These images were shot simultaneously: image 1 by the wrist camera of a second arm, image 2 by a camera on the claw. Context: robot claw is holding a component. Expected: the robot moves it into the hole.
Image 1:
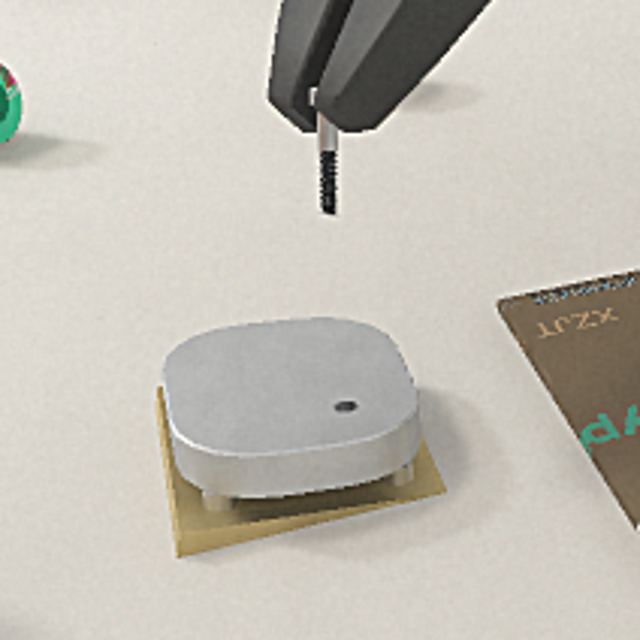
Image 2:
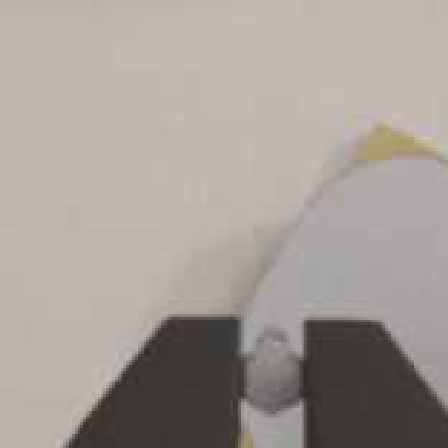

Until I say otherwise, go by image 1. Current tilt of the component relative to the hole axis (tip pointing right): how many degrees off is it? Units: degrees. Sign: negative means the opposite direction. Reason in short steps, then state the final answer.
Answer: Tip at [329, 215]
10 mm back along its center line: [327, 143]
If it were straight, that would be at [323, 147]
The difference has a component of 4.8 px right
At about 7.35 px/mm, that's 4.8 / 7.35 = 0.7 mm
Its back end leans asin(0.7 / 10) = 4° that way, so its tip points left
Answer: -4
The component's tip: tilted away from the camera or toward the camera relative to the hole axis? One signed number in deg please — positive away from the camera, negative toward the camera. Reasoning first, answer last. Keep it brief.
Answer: If it were straight, the component would be seen about 68° from end-on
It's seen about 90° from end-on
Its back end leans 90 - 68 = 22° away from the camera, so its tip points toward the camera
Answer: -22
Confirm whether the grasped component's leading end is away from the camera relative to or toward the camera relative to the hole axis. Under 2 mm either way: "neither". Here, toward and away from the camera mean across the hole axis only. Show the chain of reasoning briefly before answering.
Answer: Image 1: tip at [329, 215], hole at [345, 406]
Image 2: tip at [273, 344], hole at [325, 369]
Let g be the gap along the axis, d the offset away from image 1's camera, and s the offset to the right in image 1
s ≈ 0.1 mm
In image 1 it looks 27.5 mm out along the axis: 0.87 g + 0.49 d = 27.5
In image 2 it looks 4.8 mm out along the axis: 0.25 g - 0.96 d + 0.16 s = 4.8
Solving: g = 30.0 mm, d = 2.8 mm
Answer: Away
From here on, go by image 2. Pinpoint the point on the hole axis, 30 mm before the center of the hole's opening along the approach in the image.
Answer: [249, 322]
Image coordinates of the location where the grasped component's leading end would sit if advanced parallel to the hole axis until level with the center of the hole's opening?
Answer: [345, 387]
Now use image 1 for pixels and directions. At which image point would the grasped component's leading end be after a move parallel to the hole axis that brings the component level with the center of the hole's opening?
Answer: [345, 397]
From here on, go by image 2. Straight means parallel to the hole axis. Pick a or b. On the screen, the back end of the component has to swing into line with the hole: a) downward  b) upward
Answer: b
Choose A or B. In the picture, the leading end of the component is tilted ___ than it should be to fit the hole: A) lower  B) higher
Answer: B
